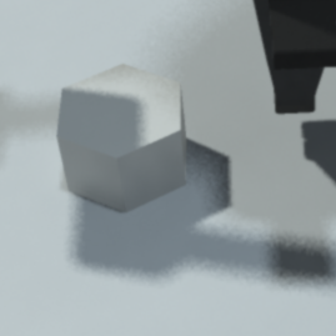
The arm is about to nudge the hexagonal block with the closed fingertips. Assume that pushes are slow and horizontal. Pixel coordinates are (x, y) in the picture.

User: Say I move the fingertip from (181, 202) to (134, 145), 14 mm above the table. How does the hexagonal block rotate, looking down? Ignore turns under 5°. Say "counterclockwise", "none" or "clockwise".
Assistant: none

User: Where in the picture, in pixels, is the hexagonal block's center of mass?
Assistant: (124, 136)
